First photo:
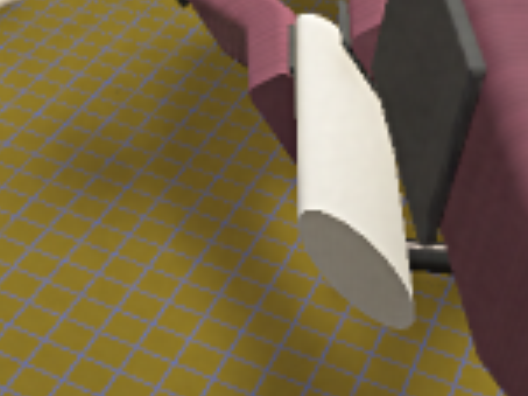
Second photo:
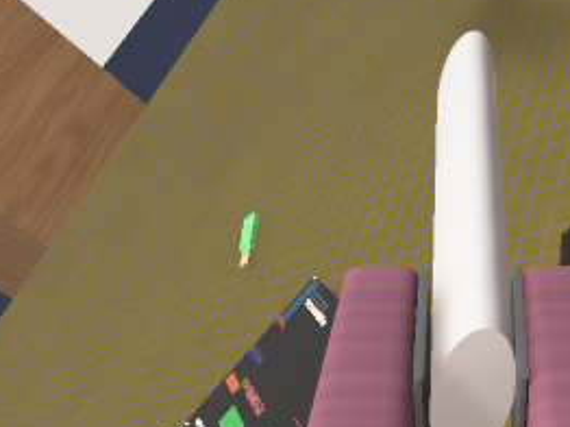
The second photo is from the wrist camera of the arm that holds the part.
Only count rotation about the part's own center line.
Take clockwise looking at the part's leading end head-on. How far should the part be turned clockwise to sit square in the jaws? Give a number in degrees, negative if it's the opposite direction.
8.4
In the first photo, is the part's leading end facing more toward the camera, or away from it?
Toward
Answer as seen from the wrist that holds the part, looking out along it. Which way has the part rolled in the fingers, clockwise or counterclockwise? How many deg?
Clockwise, 8.4°
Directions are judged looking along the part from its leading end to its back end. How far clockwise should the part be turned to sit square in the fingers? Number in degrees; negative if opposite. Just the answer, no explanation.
8.4
